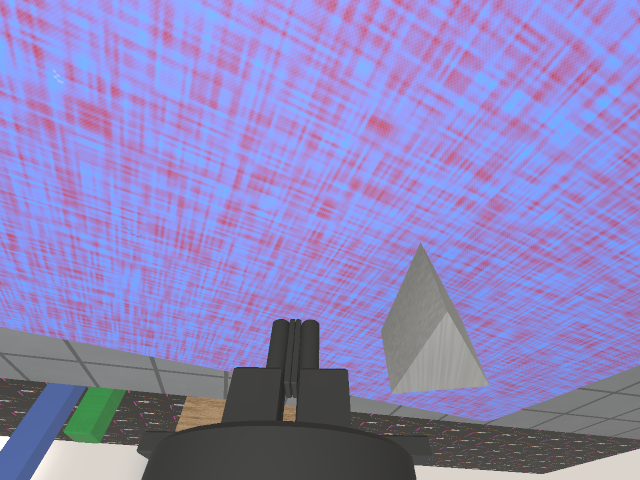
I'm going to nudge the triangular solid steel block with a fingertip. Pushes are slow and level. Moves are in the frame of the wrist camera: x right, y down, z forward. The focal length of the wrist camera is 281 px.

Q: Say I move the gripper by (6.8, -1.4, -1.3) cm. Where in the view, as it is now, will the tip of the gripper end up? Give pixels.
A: (456, 304)

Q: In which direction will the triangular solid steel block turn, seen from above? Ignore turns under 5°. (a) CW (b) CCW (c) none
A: a
